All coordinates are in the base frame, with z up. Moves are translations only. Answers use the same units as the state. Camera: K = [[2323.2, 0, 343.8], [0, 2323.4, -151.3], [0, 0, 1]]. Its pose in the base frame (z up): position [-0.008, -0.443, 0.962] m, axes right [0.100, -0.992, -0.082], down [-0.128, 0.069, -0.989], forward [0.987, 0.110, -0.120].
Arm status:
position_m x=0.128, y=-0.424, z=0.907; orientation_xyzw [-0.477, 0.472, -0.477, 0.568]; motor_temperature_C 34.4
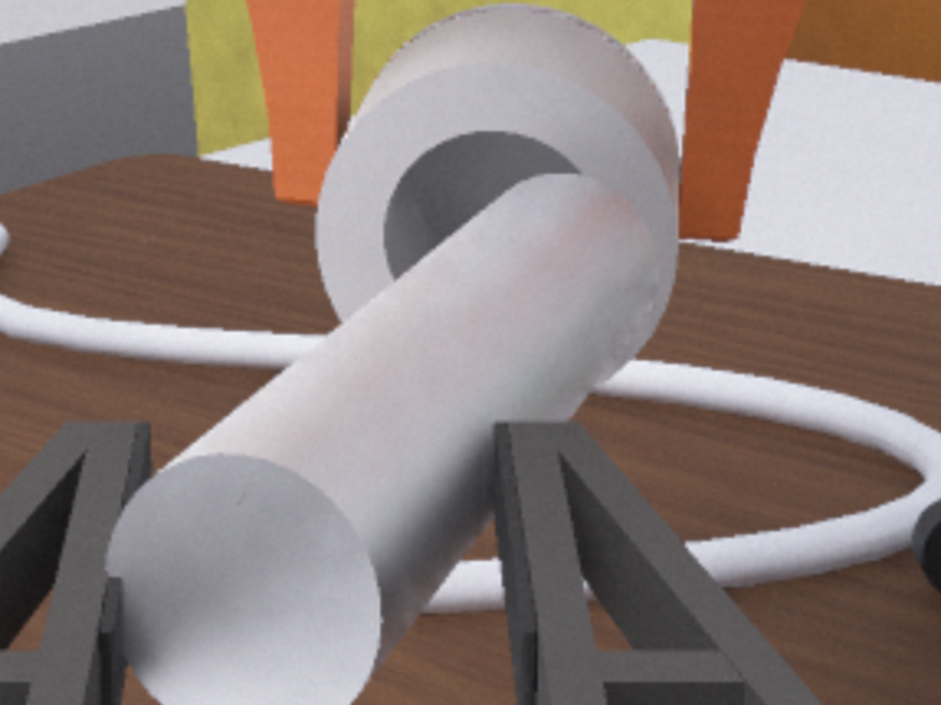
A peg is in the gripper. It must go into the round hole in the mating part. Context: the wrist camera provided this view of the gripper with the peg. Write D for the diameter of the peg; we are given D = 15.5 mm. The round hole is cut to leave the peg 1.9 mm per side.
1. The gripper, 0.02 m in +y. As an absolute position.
x=0.128, y=-0.404, z=0.907
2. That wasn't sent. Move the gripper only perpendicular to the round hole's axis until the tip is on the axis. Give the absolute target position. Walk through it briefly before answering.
Now at x=0.128, y=-0.424, z=0.907
Move by x=0.000, y=0.006, z=0.000
x: 0.128 + 0.000 = 0.128
y: -0.424 + 0.006 = -0.418
z: 0.907 + 0.000 = 0.907
Final answer: x=0.128, y=-0.418, z=0.907
